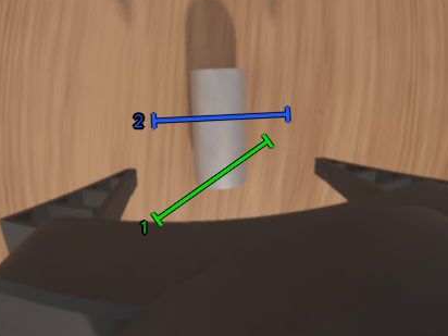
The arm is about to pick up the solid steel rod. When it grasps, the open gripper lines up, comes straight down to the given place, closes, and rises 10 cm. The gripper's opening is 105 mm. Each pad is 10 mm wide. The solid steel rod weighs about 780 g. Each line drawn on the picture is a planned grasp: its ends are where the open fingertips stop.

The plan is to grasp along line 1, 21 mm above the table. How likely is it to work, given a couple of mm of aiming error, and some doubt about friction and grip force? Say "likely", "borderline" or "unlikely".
unlikely
